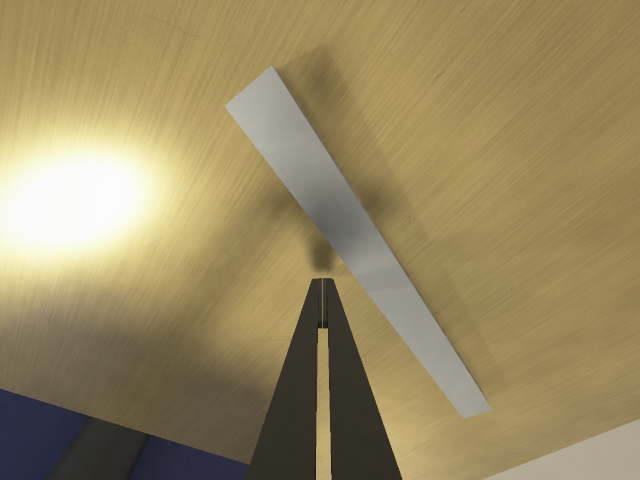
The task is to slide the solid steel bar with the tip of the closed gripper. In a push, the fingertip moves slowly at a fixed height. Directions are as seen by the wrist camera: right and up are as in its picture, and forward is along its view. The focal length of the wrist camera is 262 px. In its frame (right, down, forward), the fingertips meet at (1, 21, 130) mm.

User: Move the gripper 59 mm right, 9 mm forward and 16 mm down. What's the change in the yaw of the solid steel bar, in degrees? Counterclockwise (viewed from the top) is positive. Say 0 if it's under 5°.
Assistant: 0

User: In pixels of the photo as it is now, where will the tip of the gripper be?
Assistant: (433, 309)

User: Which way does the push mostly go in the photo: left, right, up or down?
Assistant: right

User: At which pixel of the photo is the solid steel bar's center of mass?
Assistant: (401, 301)

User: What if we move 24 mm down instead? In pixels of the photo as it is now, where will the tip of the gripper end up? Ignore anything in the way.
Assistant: (322, 329)

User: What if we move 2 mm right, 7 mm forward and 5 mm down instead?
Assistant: (326, 288)
